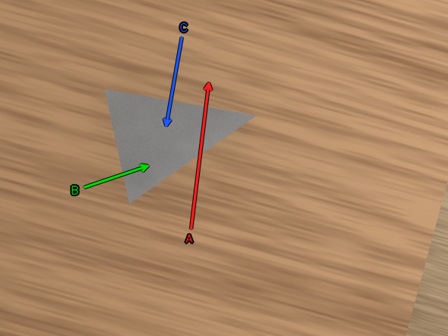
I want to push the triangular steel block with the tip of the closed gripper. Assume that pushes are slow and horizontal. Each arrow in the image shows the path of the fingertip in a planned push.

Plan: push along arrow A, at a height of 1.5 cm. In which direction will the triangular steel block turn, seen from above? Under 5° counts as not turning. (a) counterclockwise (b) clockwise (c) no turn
a
